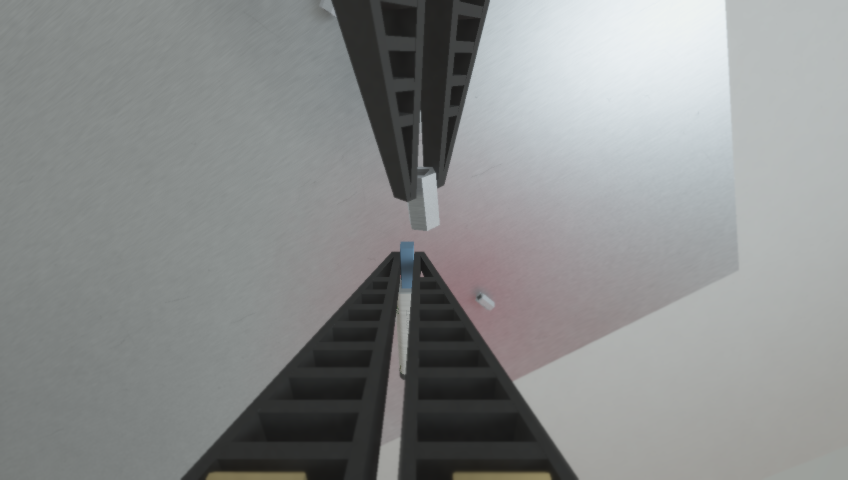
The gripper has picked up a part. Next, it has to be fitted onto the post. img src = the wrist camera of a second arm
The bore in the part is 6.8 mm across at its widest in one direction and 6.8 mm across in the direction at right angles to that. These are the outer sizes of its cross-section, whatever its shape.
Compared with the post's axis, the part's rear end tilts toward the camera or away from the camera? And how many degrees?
toward, 2 degrees
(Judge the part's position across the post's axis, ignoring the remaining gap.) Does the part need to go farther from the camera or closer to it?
Farther from the camera, by 7.5 mm.
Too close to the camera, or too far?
Too close.
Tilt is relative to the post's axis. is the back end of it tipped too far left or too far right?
left
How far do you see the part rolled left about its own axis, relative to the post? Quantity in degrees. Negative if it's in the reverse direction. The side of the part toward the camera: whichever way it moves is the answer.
+21
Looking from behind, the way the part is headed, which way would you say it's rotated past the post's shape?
Clockwise.
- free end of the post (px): (406, 244)
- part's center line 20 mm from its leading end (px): (419, 178)
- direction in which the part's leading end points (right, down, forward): [0.10, 0.84, 0.53]
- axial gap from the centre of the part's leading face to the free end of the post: 14.7 mm
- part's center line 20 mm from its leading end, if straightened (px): (424, 177)
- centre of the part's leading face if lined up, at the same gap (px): (406, 216)
